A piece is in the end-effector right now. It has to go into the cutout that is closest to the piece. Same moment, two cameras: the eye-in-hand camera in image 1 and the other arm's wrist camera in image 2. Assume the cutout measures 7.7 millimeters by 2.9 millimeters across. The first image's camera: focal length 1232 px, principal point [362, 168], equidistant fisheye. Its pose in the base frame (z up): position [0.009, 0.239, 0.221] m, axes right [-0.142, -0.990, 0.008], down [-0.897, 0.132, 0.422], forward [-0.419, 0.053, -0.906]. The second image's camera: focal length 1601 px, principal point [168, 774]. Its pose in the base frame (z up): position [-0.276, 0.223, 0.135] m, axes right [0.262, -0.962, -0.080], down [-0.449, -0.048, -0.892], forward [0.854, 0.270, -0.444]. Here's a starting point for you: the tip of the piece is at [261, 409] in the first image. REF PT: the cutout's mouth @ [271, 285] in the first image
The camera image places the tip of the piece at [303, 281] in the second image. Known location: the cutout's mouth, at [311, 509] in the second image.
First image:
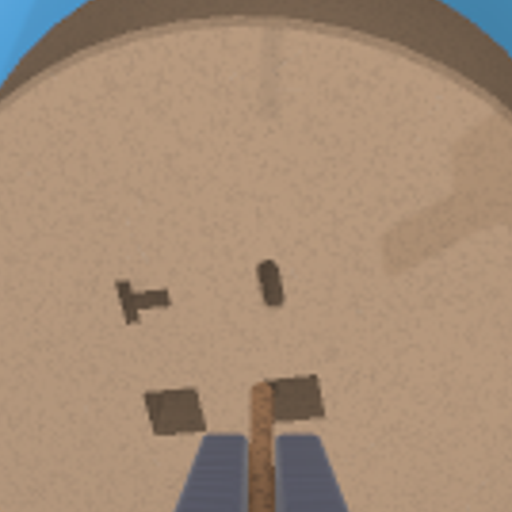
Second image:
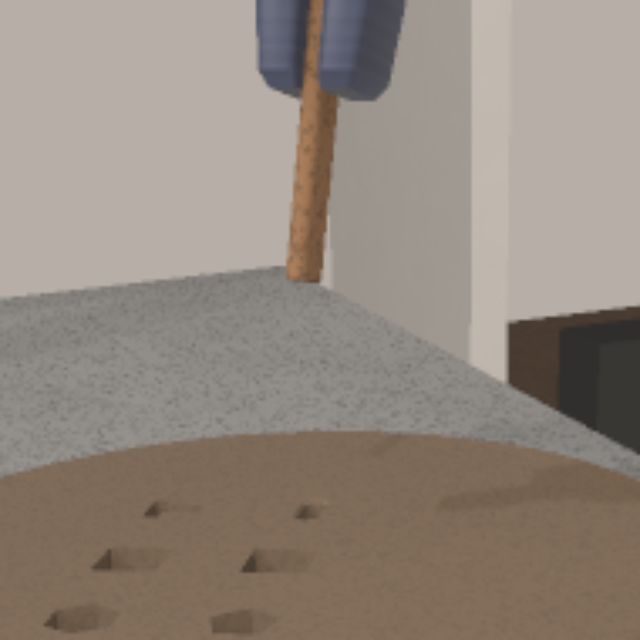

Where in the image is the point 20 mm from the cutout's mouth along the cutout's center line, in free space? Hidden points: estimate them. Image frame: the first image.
[262, 364]

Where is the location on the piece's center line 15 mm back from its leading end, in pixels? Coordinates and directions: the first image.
[261, 464]

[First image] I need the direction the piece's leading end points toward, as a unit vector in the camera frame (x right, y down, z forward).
[-0.08, -0.21, 0.97]

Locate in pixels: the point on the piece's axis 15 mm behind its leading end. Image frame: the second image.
[315, 150]

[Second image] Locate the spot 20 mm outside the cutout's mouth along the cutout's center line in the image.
[304, 354]

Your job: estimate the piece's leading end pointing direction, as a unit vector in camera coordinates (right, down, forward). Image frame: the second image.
[-0.07, 0.96, 0.28]

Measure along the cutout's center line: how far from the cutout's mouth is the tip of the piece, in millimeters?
29 mm

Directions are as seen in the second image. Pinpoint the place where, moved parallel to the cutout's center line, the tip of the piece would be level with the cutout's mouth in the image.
[312, 510]

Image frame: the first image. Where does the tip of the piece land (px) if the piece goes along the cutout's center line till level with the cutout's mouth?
[274, 288]

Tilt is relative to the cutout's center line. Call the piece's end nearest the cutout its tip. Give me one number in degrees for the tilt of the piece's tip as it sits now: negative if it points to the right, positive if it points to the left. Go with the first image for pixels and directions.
+2.3°

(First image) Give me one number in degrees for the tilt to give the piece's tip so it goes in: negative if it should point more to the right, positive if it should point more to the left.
-2.3°

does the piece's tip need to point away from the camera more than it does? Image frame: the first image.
no

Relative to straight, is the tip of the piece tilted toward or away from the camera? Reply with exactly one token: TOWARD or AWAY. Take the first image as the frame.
AWAY

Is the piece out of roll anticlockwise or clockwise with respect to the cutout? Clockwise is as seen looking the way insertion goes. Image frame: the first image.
Clockwise

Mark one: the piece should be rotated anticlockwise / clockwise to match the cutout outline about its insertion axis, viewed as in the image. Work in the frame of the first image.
anticlockwise

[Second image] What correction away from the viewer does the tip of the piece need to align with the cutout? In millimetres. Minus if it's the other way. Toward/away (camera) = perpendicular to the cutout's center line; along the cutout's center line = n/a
1
